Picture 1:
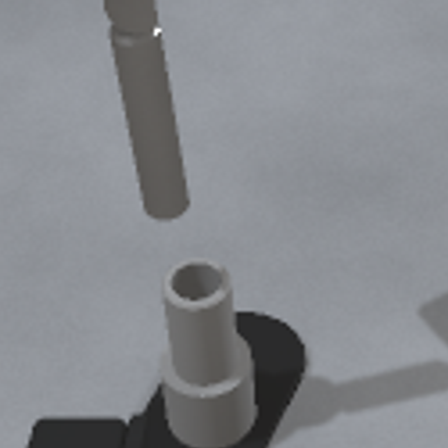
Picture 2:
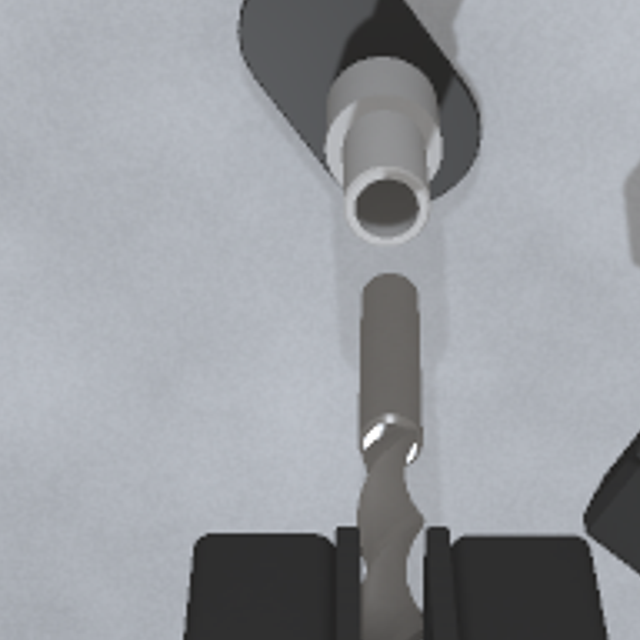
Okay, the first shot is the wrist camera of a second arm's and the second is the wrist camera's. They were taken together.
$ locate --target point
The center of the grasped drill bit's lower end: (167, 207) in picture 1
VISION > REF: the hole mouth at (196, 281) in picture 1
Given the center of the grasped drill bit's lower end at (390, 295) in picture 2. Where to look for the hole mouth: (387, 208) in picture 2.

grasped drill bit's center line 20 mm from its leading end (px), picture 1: (146, 92)
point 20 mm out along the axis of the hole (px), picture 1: (184, 179)
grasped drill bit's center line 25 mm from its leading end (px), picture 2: (390, 417)
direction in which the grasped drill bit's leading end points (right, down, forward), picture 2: [0.00, -0.48, 0.88]
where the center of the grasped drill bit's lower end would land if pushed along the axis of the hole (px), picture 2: (386, 232)
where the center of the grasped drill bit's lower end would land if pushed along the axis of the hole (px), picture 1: (178, 290)

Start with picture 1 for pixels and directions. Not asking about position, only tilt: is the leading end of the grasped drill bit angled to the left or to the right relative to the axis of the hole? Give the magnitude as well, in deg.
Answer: 2° right

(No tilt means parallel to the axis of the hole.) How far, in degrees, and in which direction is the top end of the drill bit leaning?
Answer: 2° to the left

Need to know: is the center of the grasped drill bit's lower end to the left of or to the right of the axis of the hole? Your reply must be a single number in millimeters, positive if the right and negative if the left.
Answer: -3

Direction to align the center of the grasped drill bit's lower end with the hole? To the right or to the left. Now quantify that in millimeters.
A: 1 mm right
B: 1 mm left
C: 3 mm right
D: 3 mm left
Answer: C

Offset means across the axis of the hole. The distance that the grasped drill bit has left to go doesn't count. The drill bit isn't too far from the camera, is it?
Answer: No, it isn't.

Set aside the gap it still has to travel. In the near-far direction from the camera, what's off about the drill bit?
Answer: It's too near the camera.

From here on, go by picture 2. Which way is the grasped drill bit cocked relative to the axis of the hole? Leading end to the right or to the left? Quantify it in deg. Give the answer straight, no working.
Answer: 1° right

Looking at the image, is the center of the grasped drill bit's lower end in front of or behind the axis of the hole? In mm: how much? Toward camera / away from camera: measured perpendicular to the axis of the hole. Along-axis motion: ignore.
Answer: 3 mm behind

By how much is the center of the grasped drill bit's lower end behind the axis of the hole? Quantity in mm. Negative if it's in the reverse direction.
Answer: +3
